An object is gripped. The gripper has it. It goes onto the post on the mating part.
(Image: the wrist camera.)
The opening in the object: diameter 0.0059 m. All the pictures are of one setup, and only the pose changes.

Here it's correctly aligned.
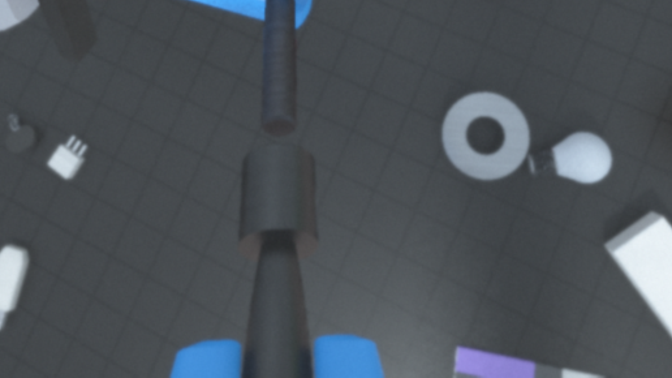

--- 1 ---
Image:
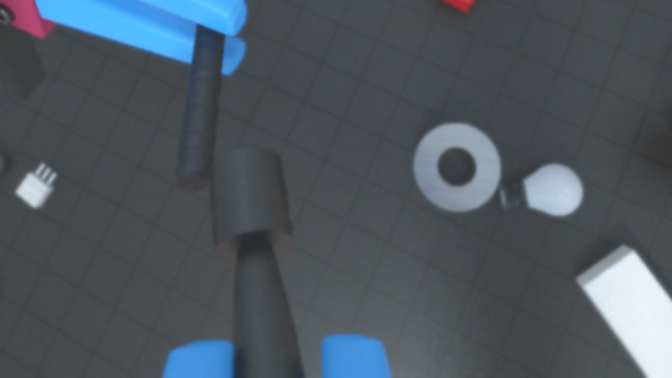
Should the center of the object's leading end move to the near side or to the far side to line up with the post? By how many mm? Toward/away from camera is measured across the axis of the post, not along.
Far side, 6 mm

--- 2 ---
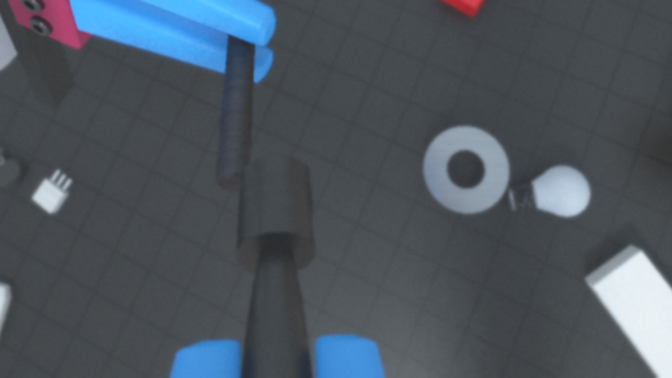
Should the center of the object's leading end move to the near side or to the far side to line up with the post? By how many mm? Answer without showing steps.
Far side, 9 mm

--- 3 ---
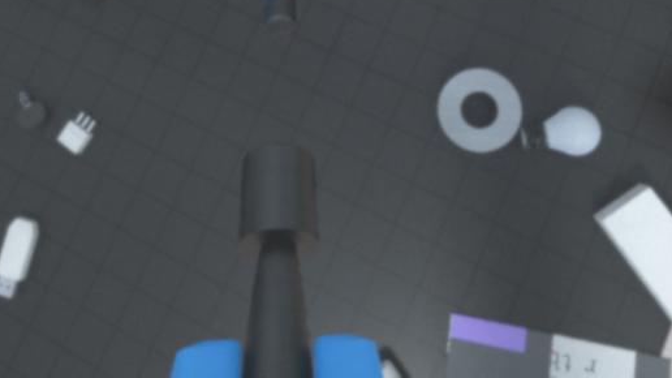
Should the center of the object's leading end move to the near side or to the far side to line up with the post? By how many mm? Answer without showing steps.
0 mm

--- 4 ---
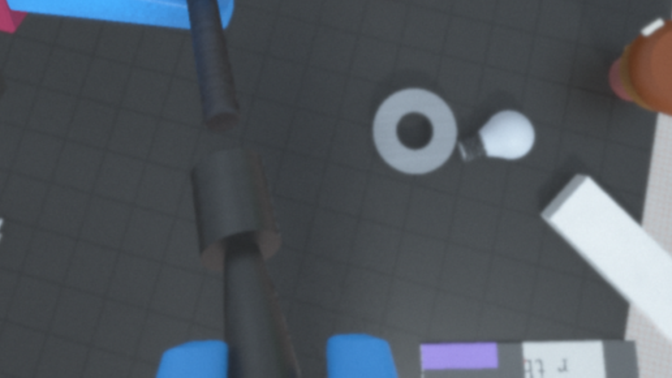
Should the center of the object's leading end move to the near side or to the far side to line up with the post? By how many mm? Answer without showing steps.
Near side, 1 mm

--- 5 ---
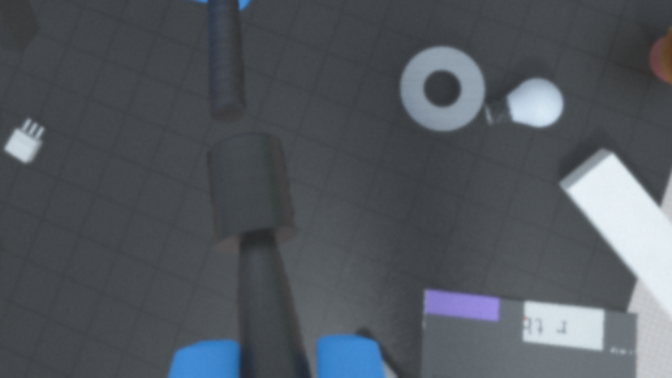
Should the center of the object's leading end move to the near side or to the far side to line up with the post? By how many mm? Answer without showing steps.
Far side, 4 mm

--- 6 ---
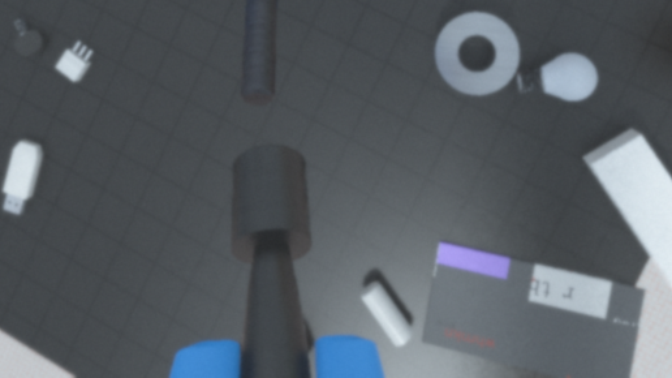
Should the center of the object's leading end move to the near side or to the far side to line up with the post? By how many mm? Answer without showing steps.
Far side, 4 mm

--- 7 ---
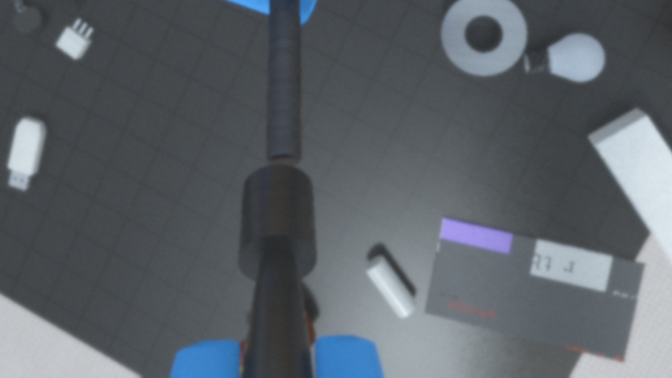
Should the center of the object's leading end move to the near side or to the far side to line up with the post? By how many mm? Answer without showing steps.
Near side, 1 mm
